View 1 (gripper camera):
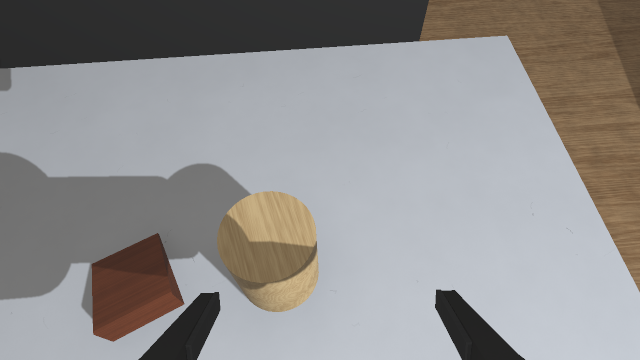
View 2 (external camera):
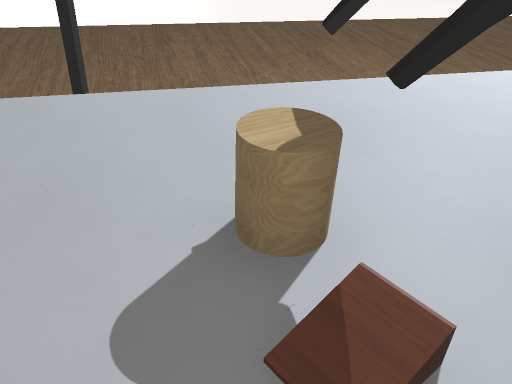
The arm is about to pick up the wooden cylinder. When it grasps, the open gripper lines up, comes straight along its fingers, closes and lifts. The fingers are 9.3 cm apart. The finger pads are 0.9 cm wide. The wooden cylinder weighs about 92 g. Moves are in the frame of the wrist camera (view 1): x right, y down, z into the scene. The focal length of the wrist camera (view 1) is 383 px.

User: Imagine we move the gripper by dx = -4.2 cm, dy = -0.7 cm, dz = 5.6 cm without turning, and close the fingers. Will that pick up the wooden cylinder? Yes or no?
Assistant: Yes
